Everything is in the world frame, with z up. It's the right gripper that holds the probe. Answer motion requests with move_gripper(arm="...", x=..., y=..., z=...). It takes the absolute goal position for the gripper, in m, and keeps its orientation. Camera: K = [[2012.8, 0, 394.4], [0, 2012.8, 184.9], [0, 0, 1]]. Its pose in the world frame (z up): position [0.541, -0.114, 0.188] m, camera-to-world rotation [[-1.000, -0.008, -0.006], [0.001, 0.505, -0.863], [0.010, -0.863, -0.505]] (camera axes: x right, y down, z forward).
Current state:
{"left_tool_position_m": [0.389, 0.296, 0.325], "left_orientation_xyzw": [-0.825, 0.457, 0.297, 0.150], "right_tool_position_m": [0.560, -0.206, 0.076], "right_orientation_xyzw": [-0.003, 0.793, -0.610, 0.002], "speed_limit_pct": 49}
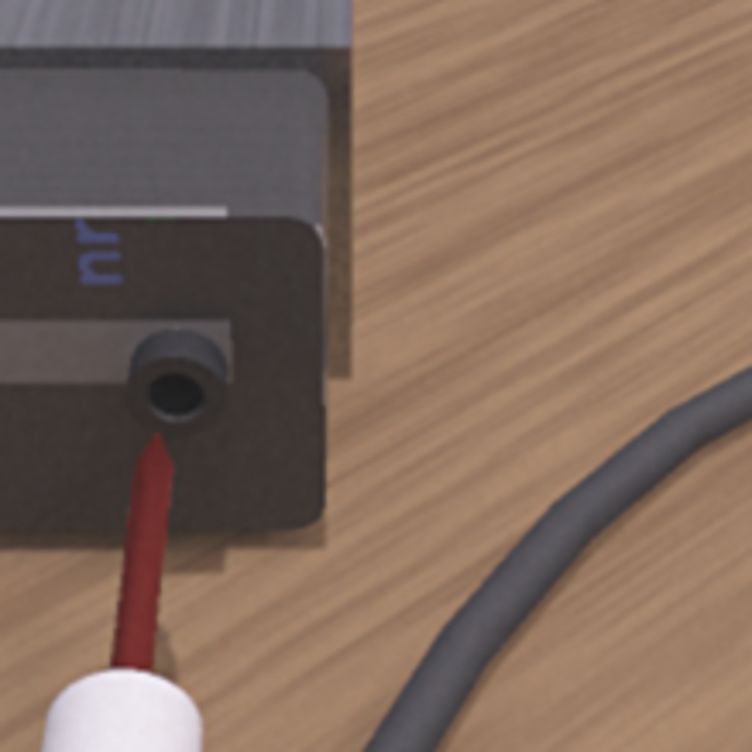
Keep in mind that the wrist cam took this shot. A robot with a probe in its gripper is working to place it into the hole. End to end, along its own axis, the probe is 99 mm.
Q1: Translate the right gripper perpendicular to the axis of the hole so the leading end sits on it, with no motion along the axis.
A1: move_gripper(arm="right", x=0.559, y=-0.206, z=0.075)

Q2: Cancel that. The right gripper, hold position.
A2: move_gripper(arm="right", x=0.560, y=-0.206, z=0.076)
